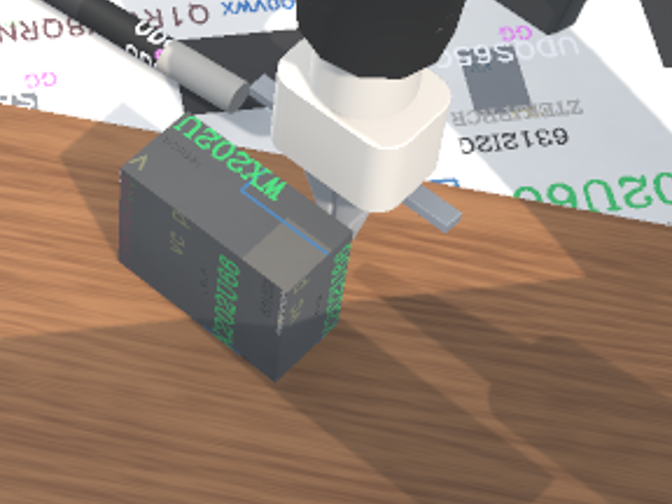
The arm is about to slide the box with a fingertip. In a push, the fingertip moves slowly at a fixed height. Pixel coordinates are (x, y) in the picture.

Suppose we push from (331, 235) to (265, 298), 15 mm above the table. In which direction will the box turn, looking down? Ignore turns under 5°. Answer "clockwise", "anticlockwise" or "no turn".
clockwise
